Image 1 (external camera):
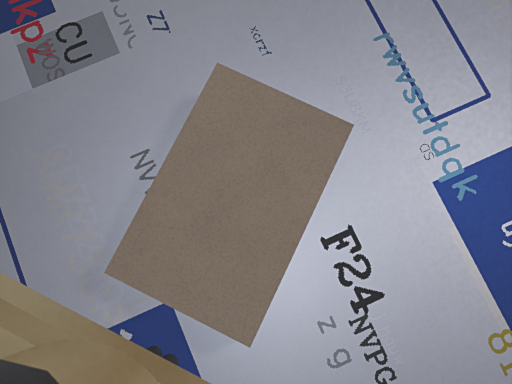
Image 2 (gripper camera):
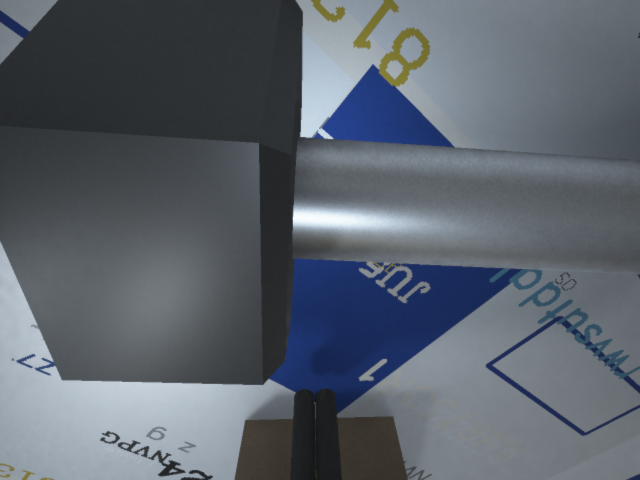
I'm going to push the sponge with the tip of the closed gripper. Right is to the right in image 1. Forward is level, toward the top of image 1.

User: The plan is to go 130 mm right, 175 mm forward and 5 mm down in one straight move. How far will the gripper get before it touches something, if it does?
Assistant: About 21 mm
